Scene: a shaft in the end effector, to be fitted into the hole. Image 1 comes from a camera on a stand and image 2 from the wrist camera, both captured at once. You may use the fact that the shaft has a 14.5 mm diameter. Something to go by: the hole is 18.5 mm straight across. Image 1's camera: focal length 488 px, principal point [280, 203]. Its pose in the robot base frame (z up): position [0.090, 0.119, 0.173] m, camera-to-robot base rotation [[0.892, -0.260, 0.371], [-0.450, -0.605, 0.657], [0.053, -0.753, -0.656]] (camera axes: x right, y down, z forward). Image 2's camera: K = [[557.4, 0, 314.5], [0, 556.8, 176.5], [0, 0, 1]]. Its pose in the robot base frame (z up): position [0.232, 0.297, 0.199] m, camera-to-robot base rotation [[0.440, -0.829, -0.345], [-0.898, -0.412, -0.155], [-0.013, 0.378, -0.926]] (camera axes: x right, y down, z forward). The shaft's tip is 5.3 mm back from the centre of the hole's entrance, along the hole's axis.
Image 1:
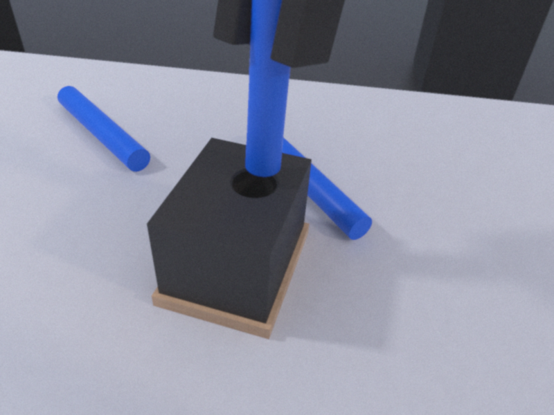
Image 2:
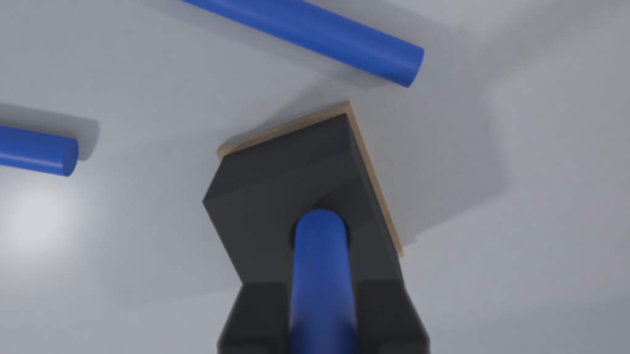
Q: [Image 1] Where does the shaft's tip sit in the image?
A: [262, 165]

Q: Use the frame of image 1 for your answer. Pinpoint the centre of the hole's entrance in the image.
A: [254, 182]

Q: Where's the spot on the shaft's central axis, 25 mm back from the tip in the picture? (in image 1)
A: [266, 112]

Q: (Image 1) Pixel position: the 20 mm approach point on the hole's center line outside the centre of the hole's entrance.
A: [255, 141]

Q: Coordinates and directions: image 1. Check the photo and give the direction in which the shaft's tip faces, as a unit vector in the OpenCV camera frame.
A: [-0.08, 0.76, 0.65]

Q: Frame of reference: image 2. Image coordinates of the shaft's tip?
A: [320, 231]

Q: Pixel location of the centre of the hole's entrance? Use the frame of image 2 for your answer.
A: [321, 239]

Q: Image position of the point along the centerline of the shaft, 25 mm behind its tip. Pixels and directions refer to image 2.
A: [321, 275]

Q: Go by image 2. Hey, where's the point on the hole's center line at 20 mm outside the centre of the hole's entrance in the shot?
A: [320, 274]

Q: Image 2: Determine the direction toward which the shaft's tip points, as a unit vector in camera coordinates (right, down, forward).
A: [0.00, -0.36, 0.93]

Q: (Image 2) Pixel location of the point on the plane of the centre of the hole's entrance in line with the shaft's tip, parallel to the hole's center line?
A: [320, 223]

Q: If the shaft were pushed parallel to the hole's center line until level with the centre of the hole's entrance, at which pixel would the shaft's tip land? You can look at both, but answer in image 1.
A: [262, 175]

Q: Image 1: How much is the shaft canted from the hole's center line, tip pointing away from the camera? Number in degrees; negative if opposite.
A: -1

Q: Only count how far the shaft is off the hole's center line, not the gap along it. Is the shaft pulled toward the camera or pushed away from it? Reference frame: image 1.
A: pushed

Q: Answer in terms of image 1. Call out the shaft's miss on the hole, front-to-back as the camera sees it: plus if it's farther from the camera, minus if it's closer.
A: +4.4 mm

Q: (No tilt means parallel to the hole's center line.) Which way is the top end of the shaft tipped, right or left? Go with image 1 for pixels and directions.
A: It's tipped right.

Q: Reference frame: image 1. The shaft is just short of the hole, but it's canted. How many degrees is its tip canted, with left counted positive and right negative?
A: +2°
